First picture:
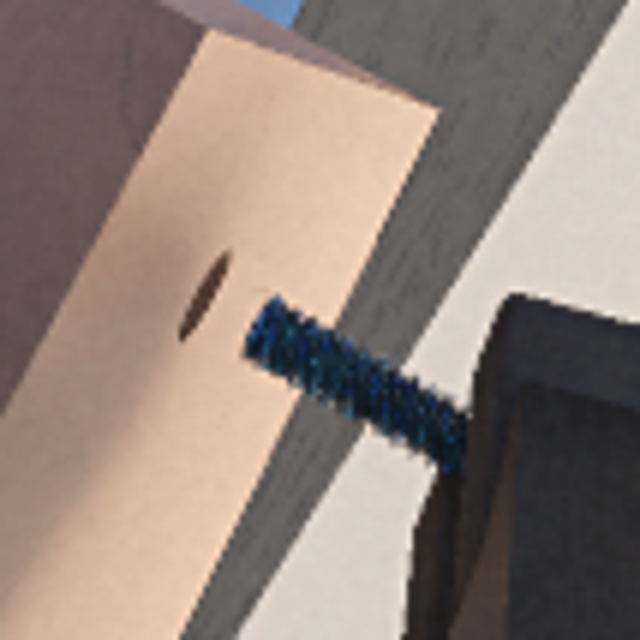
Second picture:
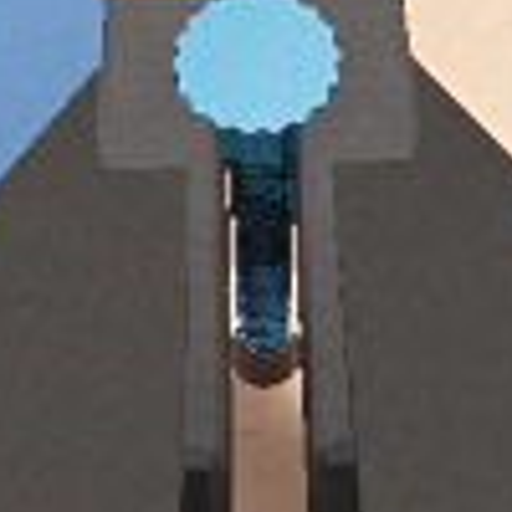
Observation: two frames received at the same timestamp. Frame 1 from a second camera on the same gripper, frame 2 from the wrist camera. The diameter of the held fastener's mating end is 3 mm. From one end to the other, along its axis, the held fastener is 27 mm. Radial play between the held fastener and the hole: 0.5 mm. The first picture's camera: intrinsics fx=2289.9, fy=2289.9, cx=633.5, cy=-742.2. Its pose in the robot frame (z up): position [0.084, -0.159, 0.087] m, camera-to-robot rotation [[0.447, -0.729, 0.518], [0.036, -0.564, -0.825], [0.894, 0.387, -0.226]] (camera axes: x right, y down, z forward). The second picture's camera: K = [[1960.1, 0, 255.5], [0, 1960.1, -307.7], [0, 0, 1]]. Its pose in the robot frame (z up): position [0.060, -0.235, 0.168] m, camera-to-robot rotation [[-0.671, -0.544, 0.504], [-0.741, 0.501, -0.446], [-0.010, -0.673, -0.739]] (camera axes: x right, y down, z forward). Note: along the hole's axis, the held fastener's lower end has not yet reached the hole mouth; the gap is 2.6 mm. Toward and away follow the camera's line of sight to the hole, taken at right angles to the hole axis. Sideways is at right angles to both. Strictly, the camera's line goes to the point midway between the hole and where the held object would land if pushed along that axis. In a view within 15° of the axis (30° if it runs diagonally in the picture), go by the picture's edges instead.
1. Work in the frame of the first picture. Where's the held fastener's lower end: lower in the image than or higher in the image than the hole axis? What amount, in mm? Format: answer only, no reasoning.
0.0 mm
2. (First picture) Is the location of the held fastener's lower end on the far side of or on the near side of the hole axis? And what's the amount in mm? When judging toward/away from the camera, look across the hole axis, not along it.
0.0 mm
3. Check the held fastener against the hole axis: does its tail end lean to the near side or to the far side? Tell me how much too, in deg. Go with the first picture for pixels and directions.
0°
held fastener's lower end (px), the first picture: [257, 326]
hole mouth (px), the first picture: [205, 295]
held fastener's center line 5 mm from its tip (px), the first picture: [360, 384]
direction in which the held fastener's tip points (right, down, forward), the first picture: [-0.90, -0.38, 0.23]
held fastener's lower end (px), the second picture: [265, 330]
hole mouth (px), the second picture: [264, 351]
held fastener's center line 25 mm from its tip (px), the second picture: [257, 86]
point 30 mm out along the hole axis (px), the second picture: [260, 55]
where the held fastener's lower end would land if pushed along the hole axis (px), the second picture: [265, 351]
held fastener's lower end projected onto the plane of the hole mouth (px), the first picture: [205, 296]
